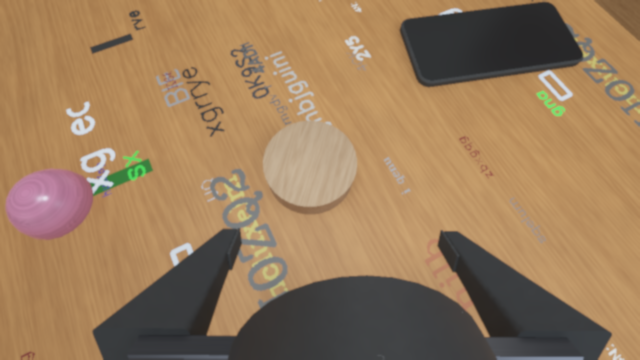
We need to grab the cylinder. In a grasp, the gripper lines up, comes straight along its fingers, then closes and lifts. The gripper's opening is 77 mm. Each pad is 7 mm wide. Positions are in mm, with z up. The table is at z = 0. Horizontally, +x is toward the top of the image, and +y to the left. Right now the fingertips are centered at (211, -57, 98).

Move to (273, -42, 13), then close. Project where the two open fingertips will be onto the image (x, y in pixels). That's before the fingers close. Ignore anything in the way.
(254, 171) and (361, 172)

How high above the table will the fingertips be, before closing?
13 mm

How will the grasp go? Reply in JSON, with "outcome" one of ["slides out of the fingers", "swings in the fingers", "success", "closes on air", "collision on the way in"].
{"outcome": "success"}
